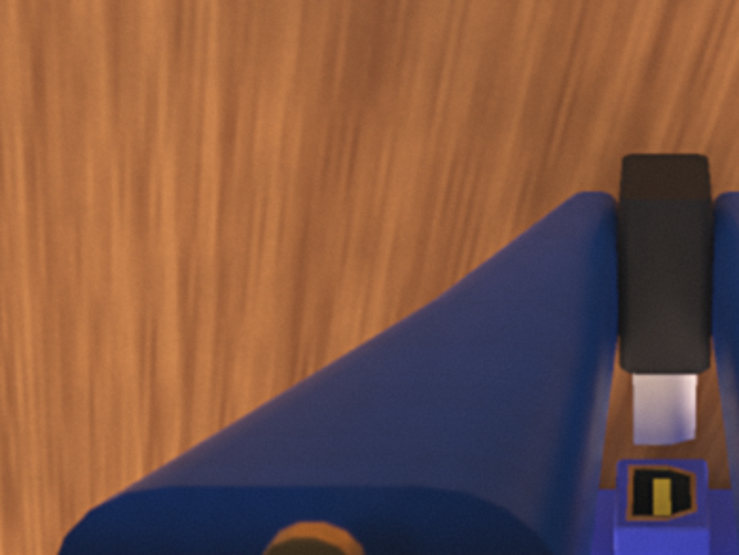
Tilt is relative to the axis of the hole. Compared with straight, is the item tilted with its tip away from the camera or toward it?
It's tilted with its tip toward the camera.
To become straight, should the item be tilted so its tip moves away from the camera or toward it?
It should be tilted so its tip moves away from the camera.
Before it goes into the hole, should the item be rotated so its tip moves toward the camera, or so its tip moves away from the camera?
It should be rotated so its tip moves away from the camera.
